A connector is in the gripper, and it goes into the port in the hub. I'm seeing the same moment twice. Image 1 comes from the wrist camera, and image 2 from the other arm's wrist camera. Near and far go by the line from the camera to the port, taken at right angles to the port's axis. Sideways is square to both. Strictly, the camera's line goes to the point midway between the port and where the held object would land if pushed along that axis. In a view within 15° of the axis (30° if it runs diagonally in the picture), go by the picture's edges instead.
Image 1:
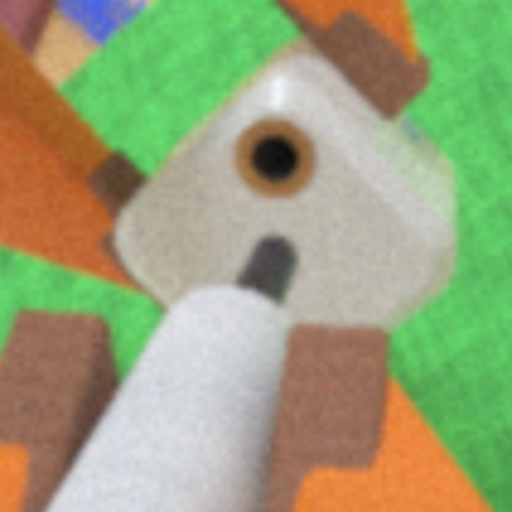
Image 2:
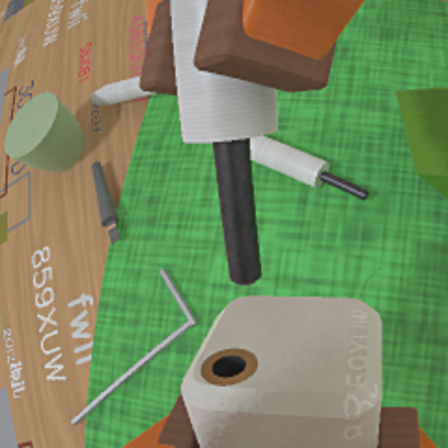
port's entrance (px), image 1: (275, 158)
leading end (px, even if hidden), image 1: (276, 255)
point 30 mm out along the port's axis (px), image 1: (201, 299)
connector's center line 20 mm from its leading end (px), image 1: (224, 369)
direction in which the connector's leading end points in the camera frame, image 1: [0.14, -0.33, 0.93]
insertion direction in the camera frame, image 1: [0.12, -0.33, 0.94]
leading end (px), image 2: (246, 280)
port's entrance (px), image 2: (229, 366)
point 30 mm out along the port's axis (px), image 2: (188, 121)
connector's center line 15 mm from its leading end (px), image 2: (232, 160)
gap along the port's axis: 9.8 mm
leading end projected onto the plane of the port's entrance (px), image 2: (255, 344)
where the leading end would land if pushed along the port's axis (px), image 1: (293, 213)
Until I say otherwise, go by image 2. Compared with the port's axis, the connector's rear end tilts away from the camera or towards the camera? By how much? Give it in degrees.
1° towards
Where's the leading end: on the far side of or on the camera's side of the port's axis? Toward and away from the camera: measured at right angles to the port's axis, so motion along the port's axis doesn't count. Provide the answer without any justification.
far side
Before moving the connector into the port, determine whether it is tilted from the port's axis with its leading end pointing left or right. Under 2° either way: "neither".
neither
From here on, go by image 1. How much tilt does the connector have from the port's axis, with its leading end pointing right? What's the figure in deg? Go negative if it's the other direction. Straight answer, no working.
1
